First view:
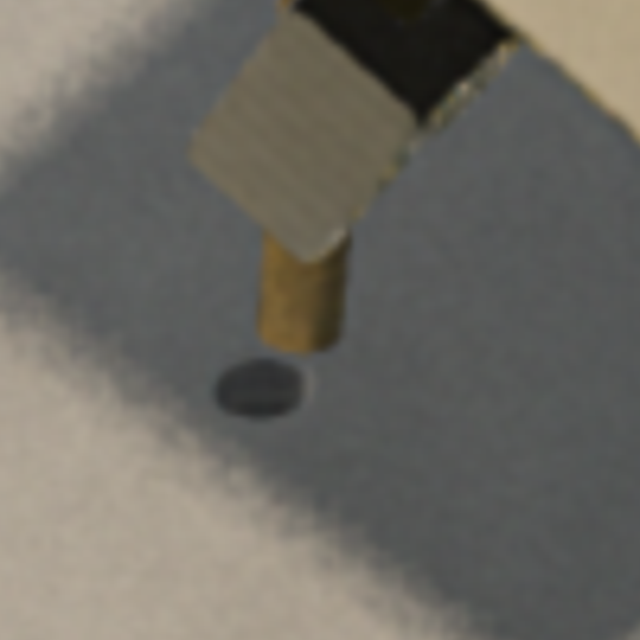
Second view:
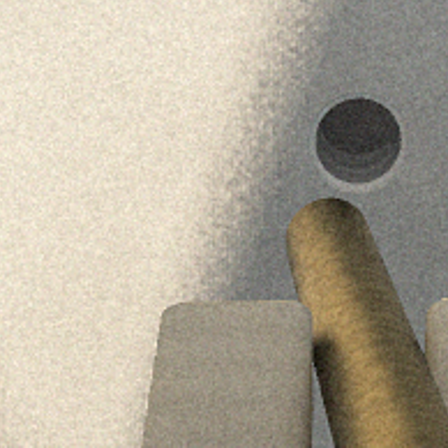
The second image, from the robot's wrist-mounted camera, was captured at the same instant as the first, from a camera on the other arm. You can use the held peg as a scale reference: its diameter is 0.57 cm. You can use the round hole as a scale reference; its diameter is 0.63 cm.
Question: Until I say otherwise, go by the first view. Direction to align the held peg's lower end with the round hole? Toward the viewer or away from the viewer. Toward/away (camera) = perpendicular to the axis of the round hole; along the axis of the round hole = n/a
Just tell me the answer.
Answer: away

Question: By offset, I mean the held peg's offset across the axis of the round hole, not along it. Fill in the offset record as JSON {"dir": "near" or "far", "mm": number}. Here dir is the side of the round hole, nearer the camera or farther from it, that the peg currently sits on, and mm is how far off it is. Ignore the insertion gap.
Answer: {"dir": "near", "mm": 4.1}

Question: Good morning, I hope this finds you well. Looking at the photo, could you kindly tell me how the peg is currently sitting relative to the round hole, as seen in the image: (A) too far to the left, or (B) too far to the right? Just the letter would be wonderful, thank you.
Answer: B

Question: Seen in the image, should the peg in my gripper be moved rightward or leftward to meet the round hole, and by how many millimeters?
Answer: Leftward, 2.7 mm

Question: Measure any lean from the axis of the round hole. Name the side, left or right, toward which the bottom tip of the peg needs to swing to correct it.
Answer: right

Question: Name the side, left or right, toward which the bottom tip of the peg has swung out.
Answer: left

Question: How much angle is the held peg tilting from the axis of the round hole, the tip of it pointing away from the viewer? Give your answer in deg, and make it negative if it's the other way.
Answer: -6
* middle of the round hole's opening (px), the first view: [260, 382]
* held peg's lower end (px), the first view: [299, 329]
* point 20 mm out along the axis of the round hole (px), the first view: [251, 142]
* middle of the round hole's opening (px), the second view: [358, 143]
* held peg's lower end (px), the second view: [327, 239]
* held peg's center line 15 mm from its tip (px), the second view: [358, 330]
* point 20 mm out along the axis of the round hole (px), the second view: [357, 231]
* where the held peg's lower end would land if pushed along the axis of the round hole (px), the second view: [330, 204]
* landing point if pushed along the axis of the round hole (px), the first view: [302, 420]

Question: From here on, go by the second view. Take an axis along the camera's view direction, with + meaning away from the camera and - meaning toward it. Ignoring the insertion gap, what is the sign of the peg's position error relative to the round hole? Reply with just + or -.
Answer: +

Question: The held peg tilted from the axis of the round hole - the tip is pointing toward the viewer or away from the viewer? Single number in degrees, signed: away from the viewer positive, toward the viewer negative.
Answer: -1

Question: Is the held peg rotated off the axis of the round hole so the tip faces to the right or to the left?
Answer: left

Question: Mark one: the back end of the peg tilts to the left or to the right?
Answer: right
